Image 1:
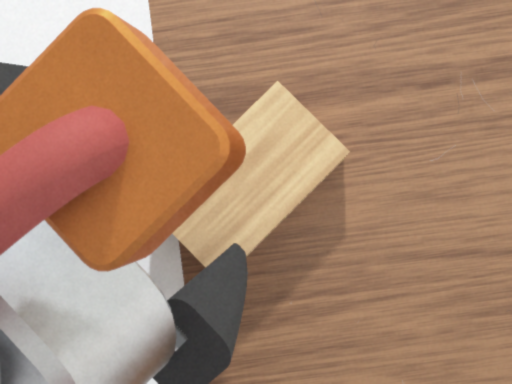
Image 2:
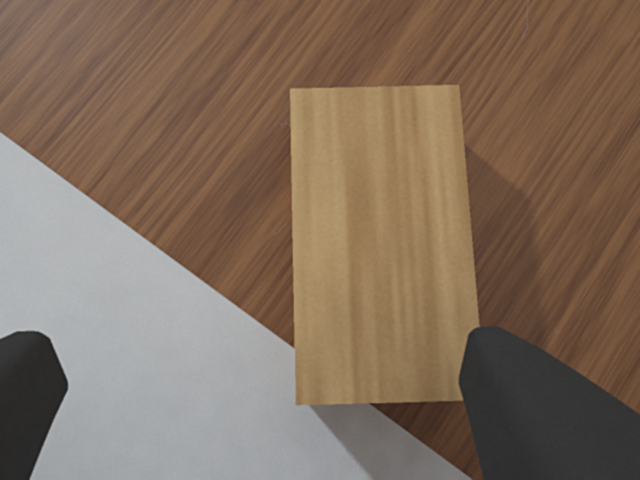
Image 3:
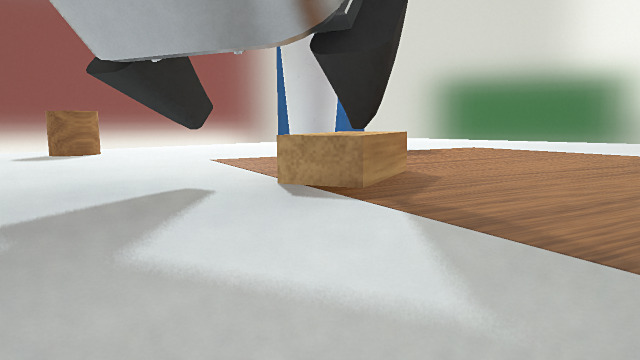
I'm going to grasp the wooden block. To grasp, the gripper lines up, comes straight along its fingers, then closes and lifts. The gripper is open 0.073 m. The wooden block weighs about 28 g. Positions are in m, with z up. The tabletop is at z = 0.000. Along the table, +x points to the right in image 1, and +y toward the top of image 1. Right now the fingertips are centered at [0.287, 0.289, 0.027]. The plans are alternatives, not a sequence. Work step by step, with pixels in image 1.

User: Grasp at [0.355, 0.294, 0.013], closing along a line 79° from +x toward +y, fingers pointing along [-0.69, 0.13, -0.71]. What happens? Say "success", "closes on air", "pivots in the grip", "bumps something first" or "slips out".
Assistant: Open fingertips: [325, 264] and [360, 70]
Their height above the table: 0.013 m
Way in: clear.
The fingers overlap it by 0.005 m from their tips.
They meet a corner or a slope.
That's too steep for friction to hold.
Answer: slips out

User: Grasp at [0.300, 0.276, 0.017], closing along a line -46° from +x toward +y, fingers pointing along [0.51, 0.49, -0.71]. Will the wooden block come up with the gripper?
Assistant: Open fingertips: [120, 141] and [260, 287]
Their height above the table: 0.017 m
Way in: clear.
The fingers overlap it by 0.009 m from their tips.
Width at the pads: 0.037 m
Once gripped, the pads press on it head-on.
Weight: about 28 g
Center of mass: [249, 182]
The pads can hold that.
Answer: Yes
